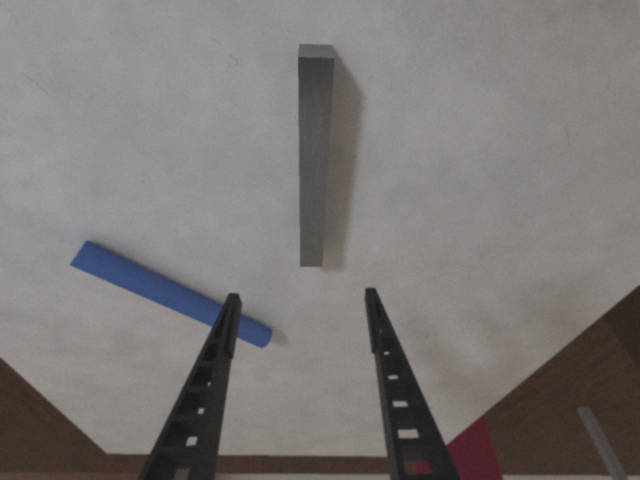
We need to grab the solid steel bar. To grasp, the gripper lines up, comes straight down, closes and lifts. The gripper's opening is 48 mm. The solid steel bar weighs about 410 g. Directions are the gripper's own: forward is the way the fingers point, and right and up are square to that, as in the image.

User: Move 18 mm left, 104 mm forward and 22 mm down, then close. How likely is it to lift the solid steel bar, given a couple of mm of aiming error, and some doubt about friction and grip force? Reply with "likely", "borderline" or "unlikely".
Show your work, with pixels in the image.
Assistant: Open fingertips: (242, 186) and (316, 182)
Their height above the table: 12 mm
Way in: a finger hits the solid steel bar at (317, 194).
Answer: unlikely

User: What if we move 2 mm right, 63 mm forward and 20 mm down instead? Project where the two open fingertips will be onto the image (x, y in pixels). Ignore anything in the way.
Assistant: (267, 225) and (354, 221)

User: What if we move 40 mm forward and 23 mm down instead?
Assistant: (260, 261) and (354, 257)

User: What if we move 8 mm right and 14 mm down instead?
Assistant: (267, 317) and (383, 312)

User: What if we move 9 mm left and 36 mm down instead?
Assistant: (237, 345) and (341, 341)

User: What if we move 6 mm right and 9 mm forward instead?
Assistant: (257, 279) and (376, 274)

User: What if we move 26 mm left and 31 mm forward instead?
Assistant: (193, 244) and (299, 239)

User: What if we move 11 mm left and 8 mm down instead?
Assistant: (218, 311) and (337, 306)

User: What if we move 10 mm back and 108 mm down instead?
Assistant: (275, 422) and (357, 419)
